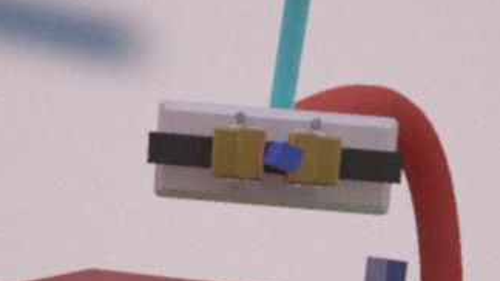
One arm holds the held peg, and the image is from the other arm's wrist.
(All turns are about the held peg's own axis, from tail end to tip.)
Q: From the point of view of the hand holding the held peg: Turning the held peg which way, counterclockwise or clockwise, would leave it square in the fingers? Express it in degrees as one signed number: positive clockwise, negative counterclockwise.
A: 16.8
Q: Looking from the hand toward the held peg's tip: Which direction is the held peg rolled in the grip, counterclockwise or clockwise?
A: Counterclockwise
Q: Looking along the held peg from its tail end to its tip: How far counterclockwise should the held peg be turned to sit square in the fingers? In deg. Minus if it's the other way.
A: -16.8
